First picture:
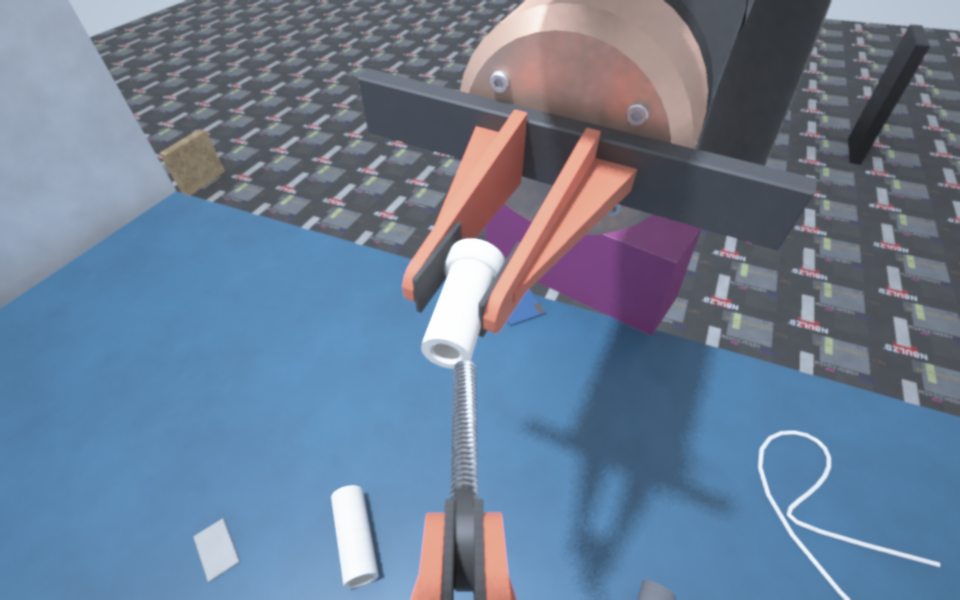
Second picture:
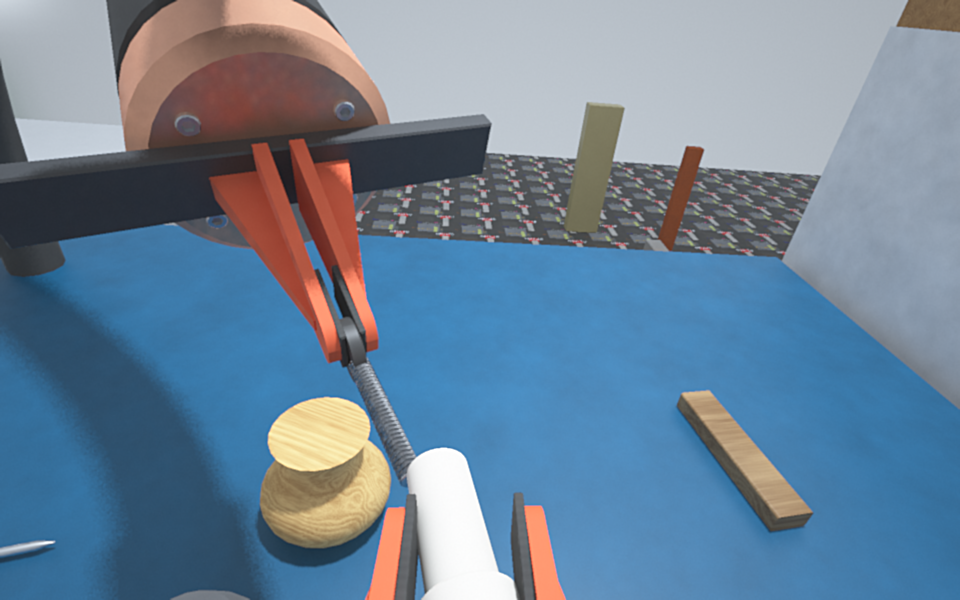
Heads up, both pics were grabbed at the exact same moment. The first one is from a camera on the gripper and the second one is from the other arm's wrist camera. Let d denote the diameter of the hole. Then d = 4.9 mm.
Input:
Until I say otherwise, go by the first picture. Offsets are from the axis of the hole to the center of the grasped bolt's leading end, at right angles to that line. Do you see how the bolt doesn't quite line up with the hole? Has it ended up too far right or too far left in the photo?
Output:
It's ended up too far right.
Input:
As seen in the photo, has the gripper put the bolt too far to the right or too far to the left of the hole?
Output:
It has put it too far to the right.
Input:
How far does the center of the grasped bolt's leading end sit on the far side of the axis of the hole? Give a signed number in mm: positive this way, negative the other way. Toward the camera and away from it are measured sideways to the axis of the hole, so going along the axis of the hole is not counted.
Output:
0.9
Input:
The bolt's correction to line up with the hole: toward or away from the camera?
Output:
Toward
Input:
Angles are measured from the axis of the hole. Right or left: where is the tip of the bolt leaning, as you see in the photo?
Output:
left
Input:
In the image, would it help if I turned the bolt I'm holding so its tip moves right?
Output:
Yes
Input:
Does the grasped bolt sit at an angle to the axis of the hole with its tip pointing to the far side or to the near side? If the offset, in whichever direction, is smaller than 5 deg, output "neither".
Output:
far side
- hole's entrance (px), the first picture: (445, 353)
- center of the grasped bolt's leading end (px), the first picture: (464, 366)
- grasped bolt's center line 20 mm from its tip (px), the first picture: (464, 467)
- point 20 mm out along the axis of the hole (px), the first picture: (409, 460)
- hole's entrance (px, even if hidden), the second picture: (437, 470)
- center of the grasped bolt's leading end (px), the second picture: (412, 479)
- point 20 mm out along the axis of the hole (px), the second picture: (418, 385)
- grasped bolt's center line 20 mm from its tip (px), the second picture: (369, 386)
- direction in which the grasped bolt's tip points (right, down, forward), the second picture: [0.47, 0.59, -0.66]
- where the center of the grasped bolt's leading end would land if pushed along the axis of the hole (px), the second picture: (413, 483)
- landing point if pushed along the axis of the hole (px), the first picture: (465, 363)
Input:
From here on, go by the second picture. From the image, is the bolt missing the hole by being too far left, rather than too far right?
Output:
Yes
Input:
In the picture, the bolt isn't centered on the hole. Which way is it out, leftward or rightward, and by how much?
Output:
Leftward, 3.8 mm
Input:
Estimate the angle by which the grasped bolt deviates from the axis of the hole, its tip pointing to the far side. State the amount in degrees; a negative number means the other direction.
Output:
11
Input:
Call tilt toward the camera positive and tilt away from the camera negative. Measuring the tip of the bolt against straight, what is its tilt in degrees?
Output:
-11°
